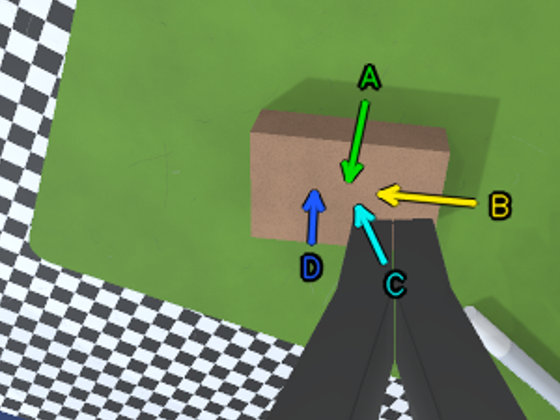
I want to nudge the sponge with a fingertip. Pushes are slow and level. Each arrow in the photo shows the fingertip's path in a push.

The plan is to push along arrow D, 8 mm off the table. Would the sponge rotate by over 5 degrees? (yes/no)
yes
